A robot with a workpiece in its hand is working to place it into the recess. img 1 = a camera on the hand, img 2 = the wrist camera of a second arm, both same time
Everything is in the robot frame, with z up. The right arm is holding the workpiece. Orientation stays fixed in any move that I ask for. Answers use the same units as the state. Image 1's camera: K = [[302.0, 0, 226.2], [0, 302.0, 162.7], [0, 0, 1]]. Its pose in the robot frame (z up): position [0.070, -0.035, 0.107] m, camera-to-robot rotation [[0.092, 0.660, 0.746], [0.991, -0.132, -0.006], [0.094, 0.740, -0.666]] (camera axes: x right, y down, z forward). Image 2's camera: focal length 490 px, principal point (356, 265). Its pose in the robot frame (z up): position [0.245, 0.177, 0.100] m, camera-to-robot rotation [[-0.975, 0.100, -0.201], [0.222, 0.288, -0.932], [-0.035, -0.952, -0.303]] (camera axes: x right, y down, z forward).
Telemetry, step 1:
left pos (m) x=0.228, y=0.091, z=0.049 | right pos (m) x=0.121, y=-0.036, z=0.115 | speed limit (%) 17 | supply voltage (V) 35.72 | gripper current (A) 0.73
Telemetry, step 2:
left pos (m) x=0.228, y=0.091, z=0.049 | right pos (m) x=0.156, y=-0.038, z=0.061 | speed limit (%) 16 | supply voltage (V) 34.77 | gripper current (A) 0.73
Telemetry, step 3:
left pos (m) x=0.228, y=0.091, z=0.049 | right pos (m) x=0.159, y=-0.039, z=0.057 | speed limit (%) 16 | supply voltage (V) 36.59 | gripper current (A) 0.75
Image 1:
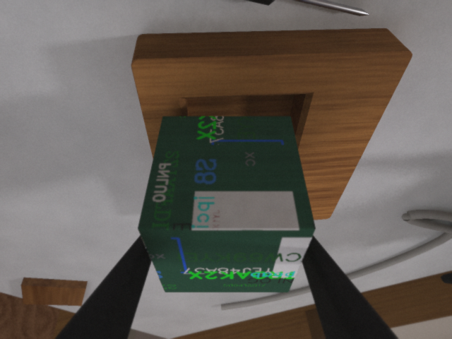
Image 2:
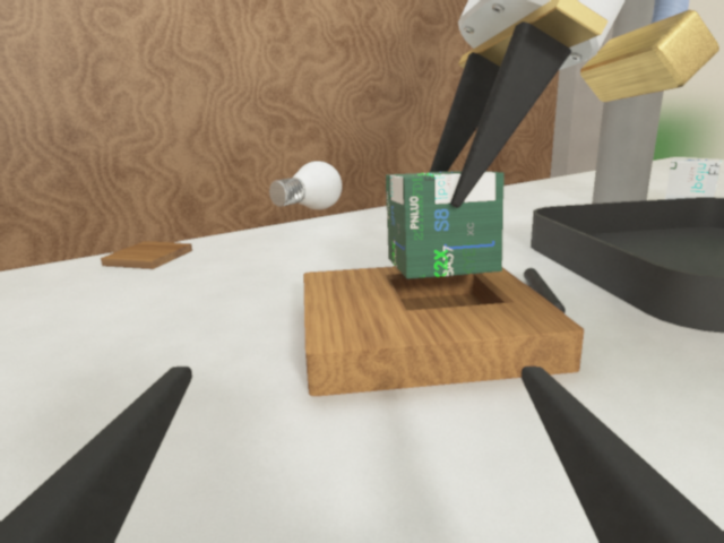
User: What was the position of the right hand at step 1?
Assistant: x=0.121, y=-0.036, z=0.115
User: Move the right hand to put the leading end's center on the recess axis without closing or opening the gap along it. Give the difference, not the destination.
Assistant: x=0.001, y=0.008, z=0.000
